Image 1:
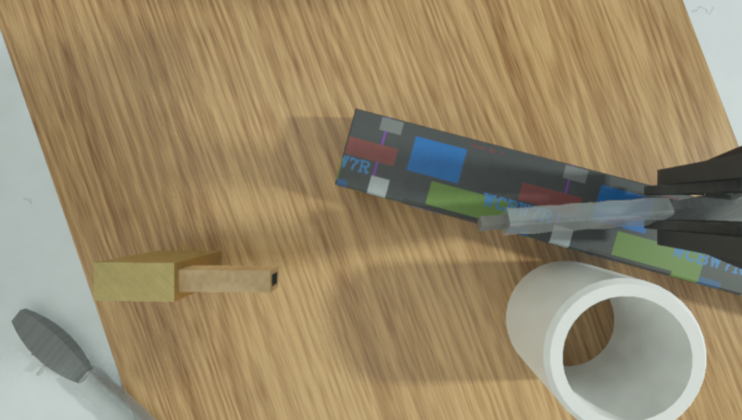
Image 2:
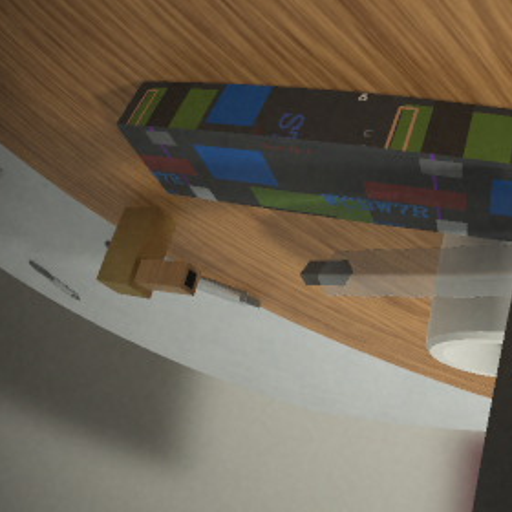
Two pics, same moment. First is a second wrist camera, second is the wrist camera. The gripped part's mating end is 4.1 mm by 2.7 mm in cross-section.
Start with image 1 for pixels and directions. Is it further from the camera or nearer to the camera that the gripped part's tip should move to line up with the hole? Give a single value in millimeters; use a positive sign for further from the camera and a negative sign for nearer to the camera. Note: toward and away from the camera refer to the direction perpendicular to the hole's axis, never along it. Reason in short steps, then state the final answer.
Image 1: tip at [479, 223], hole at [274, 279]
Image 2: tip at [307, 272], hole at [190, 279]
Let g be the gap along the axis, d the offset away from image 1's camera, and s the offset downward in image 1
s ≈ -15.7 mm
In image 1 it looks 52.5 mm out along the axis: 0.95 g + 0.31 d + 0.02 s = 52.5
In image 2 it looks -3.1 mm across the axis (down is positive): -0.88 d + 0.48 s = -3.1
Solving: g = 57.2 mm, d = -5.0 mm
=> 5.0

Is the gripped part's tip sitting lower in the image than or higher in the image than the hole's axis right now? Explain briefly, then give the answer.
Tip at [479, 223], hole at [274, 279]
Gap along the axis ≈ 57.3 mm
Pushed straight in, it lands at [270, 223]
Its miss has a component of 55.7 px toward the top of the picture
Scale that way ≈ 3.56 px/mm
Offset = 55.7 / 3.56 = 15.6 mm
=> Higher

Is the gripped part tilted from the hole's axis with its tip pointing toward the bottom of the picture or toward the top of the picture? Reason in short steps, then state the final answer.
Tip at [479, 223]
50 mm back along its center line: [671, 210]
If it were straight, that would be at [672, 224]
The difference has a component of 14.1 px toward the top of the picture
At about 3.81 px/mm, that's 14.1 / 3.81 = 3.7 mm
Its back end leans asin(3.7 / 50) = 4° that way, so its tip points toward the bottom of the picture
=> Down
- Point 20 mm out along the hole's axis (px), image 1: [343, 279]
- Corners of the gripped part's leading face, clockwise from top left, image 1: [479, 216], [481, 225], [478, 231], [477, 222]
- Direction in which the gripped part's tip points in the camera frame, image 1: [-1.00, 0.07, 0.05]
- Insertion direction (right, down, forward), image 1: [-1.00, 0.00, 0.05]
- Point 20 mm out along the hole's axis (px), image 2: [235, 283]
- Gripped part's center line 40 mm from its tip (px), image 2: [501, 270]
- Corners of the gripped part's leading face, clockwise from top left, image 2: [309, 260], [315, 271], [305, 285], [299, 274]
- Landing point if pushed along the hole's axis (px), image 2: [147, 262]
